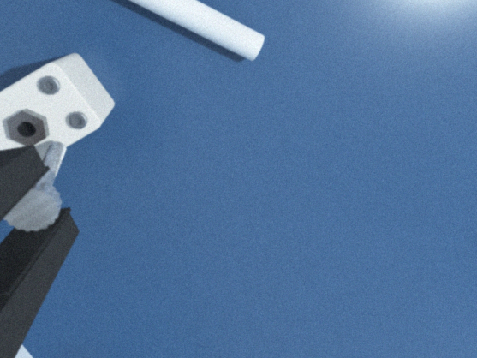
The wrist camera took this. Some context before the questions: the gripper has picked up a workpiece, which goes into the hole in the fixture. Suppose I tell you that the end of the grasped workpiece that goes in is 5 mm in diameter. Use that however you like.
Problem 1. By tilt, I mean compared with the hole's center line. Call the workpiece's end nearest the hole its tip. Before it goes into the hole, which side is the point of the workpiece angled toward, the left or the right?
It's angled toward the left.

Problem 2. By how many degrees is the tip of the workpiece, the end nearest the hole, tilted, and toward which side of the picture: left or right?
6.3° to the left

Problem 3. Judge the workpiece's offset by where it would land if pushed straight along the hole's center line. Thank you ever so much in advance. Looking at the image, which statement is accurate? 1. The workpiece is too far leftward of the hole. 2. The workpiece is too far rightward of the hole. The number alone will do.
2

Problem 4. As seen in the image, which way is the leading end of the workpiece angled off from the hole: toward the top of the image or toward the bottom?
top

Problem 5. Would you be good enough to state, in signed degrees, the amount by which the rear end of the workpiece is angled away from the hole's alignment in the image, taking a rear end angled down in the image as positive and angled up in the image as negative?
+4.4°

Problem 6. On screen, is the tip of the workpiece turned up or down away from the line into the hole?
up

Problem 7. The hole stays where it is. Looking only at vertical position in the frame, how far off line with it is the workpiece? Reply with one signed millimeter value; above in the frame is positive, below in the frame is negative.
-6.5 mm

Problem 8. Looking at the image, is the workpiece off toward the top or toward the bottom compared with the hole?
It's off toward the bottom of the image.

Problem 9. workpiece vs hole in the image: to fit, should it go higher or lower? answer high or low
high
